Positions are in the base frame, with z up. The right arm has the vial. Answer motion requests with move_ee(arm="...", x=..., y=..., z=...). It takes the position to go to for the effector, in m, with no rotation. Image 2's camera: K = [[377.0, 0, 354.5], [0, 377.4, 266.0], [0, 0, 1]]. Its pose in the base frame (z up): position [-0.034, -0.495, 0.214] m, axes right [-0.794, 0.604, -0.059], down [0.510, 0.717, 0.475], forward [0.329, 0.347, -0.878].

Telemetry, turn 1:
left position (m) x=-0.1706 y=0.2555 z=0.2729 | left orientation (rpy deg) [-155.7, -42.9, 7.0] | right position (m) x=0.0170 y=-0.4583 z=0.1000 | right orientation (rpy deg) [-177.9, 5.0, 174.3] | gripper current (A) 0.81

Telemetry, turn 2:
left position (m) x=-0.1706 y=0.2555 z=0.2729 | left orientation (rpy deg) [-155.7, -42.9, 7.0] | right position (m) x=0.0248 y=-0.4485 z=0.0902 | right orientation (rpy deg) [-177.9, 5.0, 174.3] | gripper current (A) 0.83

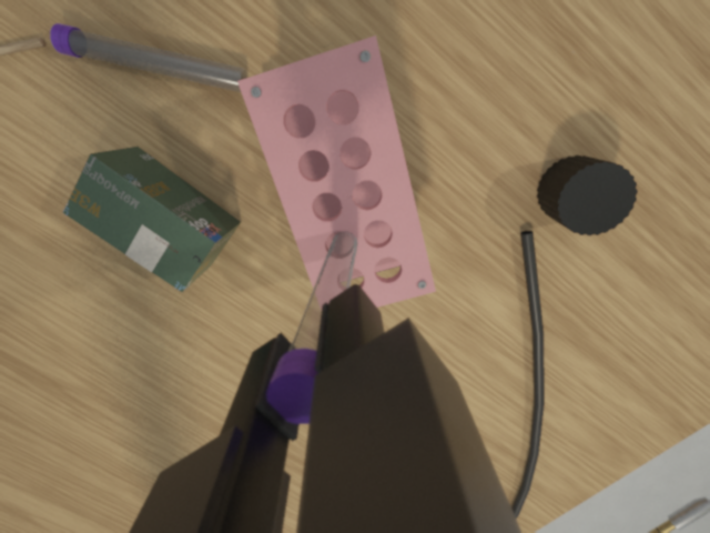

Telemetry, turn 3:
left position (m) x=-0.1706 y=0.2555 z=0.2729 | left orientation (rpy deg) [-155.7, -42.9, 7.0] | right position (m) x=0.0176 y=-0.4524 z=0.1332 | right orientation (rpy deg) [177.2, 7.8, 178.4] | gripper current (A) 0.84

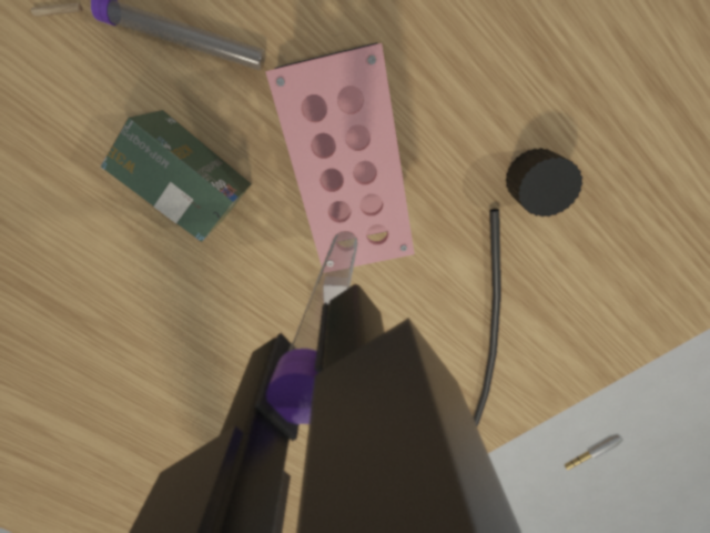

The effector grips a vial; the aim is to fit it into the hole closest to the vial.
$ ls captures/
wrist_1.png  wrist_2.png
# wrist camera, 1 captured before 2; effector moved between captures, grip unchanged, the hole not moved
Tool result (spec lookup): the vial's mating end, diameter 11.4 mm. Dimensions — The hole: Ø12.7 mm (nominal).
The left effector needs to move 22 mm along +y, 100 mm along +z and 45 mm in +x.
move_ee(arm="left", x=-0.1256, y=0.2775, z=0.3729)
